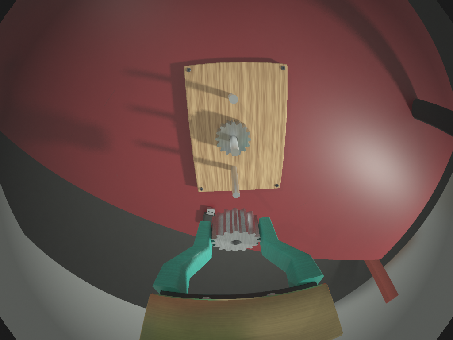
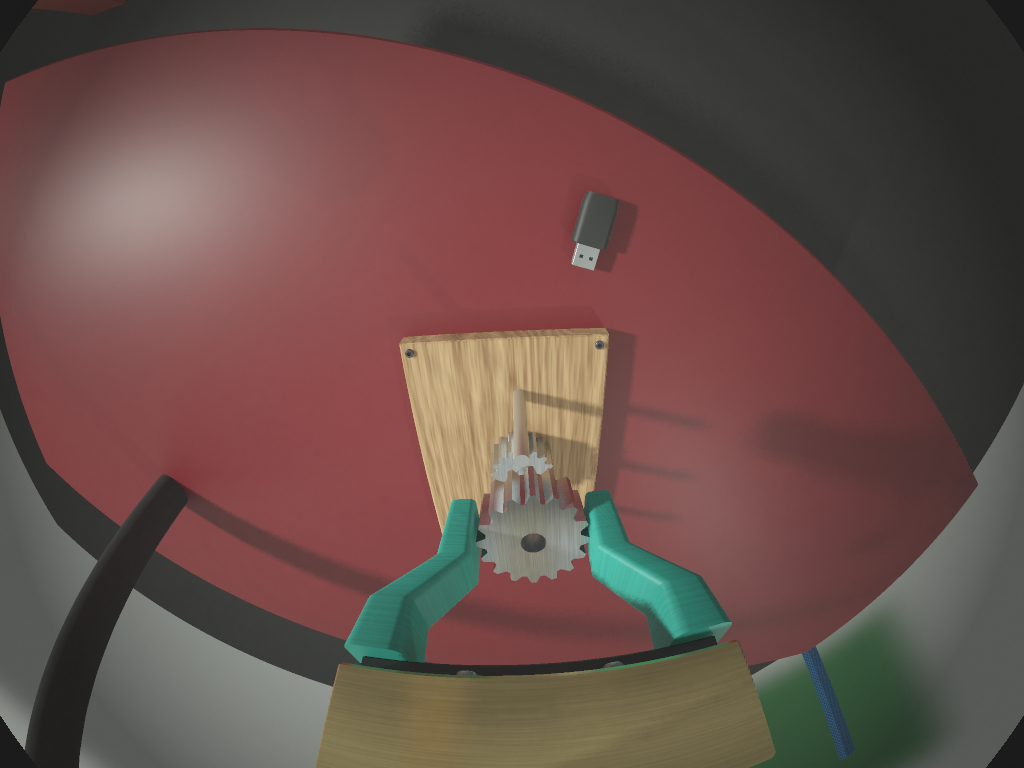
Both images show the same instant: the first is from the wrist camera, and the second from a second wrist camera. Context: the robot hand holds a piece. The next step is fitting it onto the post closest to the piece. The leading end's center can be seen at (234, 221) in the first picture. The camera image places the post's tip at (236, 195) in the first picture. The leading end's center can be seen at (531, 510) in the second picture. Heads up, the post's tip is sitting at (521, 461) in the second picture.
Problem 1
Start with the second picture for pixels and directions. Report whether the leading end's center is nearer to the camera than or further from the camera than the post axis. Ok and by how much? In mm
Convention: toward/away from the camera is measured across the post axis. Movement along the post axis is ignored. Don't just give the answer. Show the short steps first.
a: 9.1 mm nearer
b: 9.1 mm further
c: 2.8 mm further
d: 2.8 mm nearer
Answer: The second picture: leading end at (531, 510), post at (521, 461)
The first picture: leading end at (234, 221), post at (236, 195)
Let g be the gap along the axis, d the offset away from the second picture's camera, and s the offset to the right in the second picture
s ≈ 2.8 mm
In the second picture it looks 18.8 mm out along the axis: 0.65 g + 0.76 d - 0.01 s = 18.8
In the first picture it looks 21.2 mm out along the axis: 0.59 g - 0.81 d - 0.04 s = 21.2
Solving: g = 32.3 mm, d = -2.8 mm
Answer: d
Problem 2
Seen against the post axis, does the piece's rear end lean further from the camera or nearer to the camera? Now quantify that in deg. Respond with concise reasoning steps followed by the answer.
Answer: If it were straight, the piece would be seen about 48° from end-on
It's seen about 34° from end-on
Its rear end leans 48 - 34 = 14° nearer to the camera, so its leading end points further from the camera
Answer: nearer, 14°
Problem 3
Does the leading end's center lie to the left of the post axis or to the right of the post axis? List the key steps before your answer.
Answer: Leading end at (531, 510), post at (521, 461)
Gap along the axis ≈ 32.3 mm
Pushed straight on, it lands at (527, 455)
Its miss has a component of 6.4 px to the right
Scale that way ≈ 2.26 px/mm
Offset = 6.4 / 2.26 = 2.8 mm
Answer: right
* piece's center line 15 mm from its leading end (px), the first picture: (235, 237)
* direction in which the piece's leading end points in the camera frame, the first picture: [-0.01, -0.65, 0.76]
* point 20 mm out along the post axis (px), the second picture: (523, 493)
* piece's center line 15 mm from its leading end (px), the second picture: (532, 534)
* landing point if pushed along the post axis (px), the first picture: (233, 197)
